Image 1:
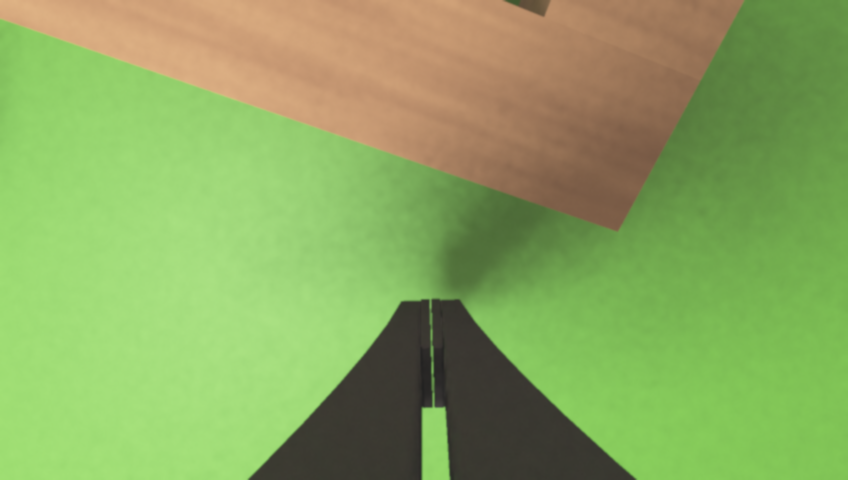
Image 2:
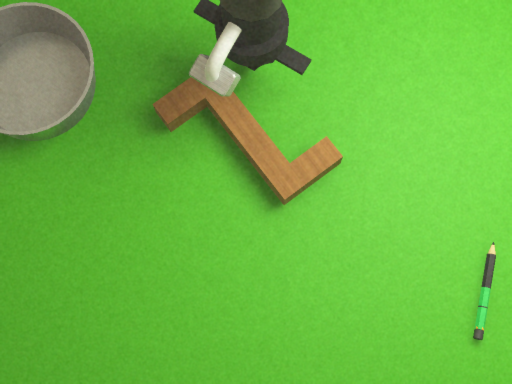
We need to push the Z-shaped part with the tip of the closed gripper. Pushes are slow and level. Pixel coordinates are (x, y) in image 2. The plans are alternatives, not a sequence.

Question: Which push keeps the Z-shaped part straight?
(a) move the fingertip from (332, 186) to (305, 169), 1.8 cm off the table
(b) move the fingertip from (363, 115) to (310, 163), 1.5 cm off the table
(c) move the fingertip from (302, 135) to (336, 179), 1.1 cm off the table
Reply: (a)
